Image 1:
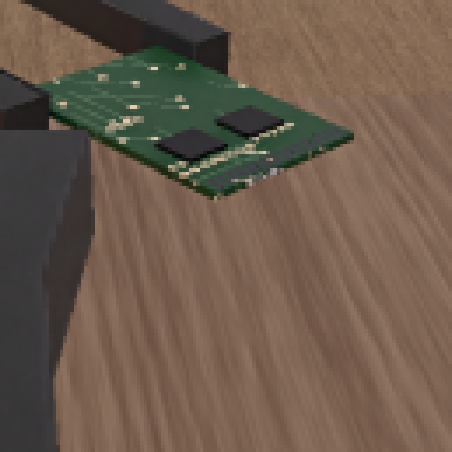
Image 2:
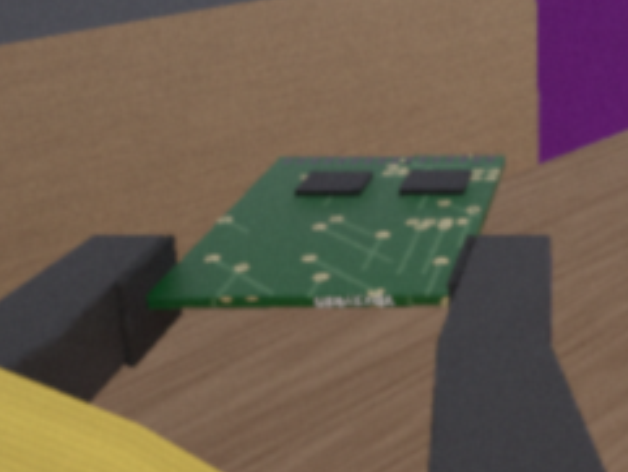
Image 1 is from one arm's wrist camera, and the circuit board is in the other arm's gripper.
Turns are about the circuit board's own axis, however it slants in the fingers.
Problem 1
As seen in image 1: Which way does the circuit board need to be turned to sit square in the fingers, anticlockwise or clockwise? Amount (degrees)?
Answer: 1° anticlockwise
